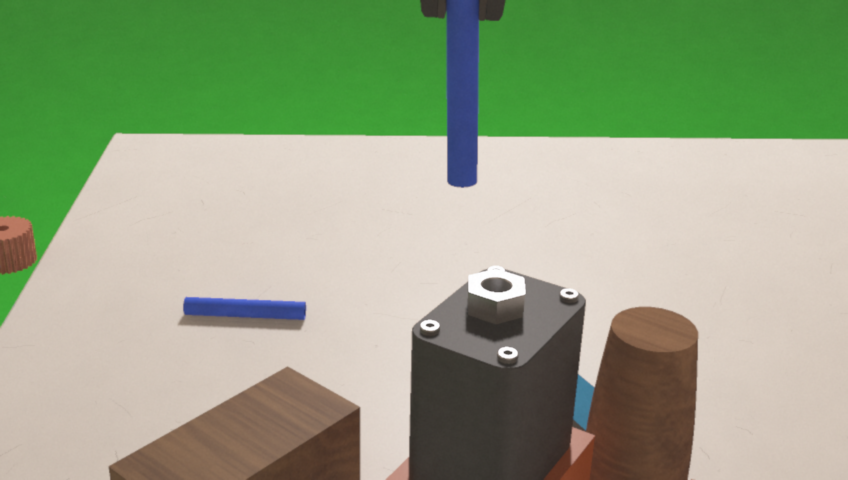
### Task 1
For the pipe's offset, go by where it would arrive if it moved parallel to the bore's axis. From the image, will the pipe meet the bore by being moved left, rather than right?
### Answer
No

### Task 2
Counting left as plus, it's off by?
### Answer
11.1 mm

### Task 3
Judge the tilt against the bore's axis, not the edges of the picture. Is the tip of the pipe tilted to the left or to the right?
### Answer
The tip is tilted to the right.

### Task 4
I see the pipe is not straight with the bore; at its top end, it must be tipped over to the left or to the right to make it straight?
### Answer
It must be tipped to the right.
